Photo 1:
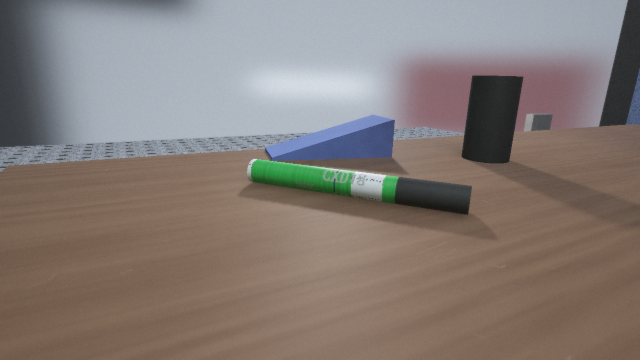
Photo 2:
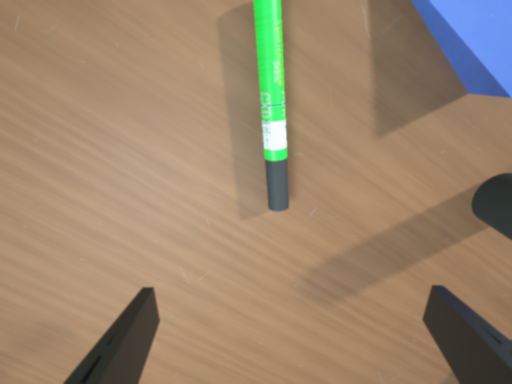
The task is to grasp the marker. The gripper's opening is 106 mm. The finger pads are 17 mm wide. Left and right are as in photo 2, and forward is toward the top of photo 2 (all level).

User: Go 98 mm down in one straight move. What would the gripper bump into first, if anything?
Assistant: Nothing
